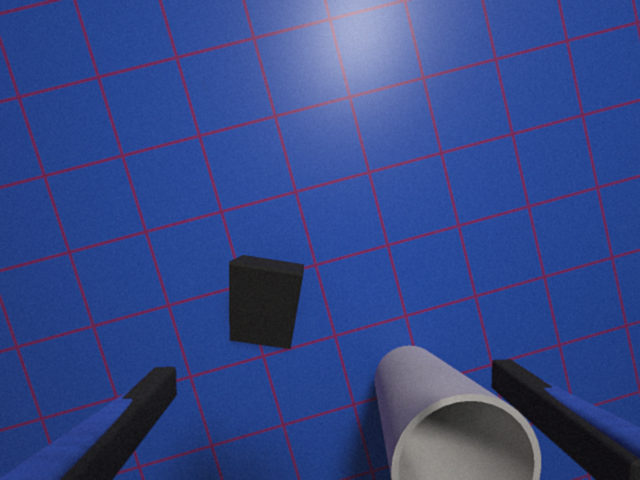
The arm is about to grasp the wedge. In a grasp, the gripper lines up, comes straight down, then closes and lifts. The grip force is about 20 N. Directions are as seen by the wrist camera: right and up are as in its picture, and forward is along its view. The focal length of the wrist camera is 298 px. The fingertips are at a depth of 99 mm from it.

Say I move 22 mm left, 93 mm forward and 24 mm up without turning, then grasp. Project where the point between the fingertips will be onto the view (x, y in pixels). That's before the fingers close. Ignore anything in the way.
[295, 274]

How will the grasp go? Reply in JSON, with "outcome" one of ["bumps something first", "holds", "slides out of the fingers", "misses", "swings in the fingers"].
{"outcome": "slides out of the fingers"}

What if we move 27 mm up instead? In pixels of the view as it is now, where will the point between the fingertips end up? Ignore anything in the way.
[337, 296]

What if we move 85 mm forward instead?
[329, 313]
